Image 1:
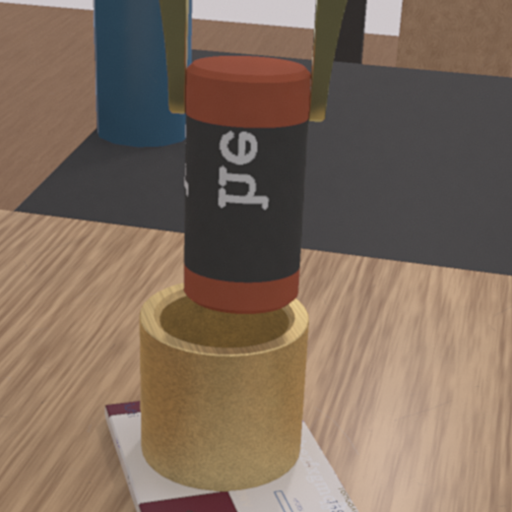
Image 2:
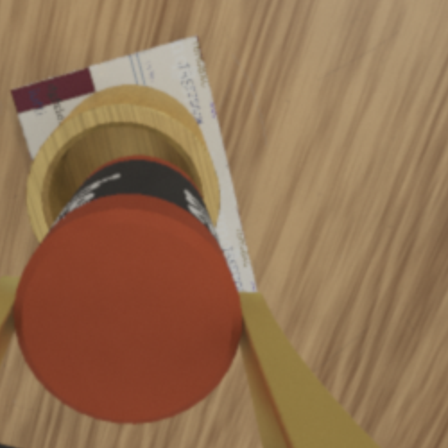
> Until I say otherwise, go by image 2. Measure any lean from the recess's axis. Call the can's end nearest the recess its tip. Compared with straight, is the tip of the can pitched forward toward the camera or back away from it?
The tip is pitched back away from the camera.
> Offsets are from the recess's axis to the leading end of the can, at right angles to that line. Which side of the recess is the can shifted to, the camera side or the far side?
The far side, 2.5 mm.
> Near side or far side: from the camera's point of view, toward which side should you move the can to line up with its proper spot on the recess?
Near side
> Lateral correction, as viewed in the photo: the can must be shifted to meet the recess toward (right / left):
Left
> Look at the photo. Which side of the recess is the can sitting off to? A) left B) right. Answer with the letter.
B
